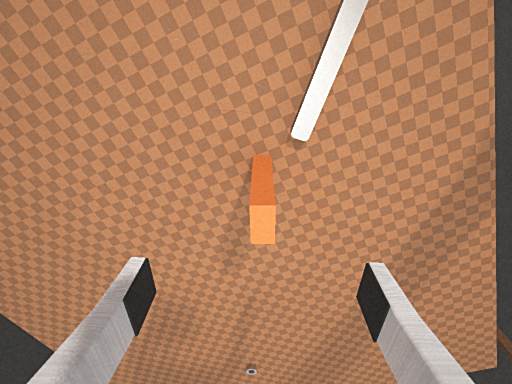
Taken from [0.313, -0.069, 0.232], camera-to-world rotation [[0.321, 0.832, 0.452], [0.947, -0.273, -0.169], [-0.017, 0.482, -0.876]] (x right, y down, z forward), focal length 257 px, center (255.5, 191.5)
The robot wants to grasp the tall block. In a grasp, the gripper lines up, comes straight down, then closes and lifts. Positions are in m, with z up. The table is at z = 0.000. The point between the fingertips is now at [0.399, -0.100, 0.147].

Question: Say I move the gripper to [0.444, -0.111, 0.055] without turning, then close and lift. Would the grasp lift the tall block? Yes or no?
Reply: No

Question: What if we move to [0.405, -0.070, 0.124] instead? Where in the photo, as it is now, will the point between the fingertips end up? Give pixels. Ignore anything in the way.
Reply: [314, 238]

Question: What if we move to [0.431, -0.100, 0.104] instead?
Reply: [272, 259]

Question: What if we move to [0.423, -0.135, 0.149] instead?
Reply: [206, 327]

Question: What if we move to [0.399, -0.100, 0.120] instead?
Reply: [257, 239]
